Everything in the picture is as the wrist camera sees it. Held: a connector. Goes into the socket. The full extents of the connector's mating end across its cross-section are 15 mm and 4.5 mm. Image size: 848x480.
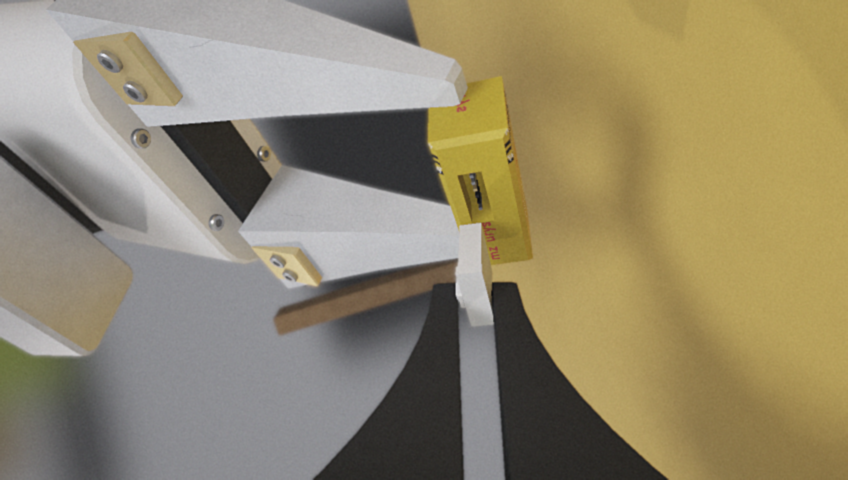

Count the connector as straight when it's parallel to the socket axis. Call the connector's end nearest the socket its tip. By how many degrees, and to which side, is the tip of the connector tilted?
2° to the right
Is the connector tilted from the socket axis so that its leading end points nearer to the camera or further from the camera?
Further
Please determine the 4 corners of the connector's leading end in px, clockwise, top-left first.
[459, 224], [481, 222], [492, 270], [472, 272]
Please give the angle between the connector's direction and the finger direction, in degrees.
7 degrees
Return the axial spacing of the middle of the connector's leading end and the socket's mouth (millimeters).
2.9 mm
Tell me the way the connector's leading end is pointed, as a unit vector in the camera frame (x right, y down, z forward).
[0.07, -0.70, 0.71]
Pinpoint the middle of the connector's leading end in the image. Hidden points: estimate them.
[476, 248]
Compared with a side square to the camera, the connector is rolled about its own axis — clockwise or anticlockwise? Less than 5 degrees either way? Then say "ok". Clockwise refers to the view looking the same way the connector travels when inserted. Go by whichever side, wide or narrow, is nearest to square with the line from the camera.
Anticlockwise
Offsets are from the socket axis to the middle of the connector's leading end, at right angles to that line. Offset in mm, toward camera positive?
-13.0 mm
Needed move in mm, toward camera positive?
13.0 mm
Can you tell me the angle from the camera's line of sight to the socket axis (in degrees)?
49 degrees
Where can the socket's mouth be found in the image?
[476, 198]
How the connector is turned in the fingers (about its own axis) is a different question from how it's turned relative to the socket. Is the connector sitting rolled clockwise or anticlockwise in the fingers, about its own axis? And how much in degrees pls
Anticlockwise, 11 degrees
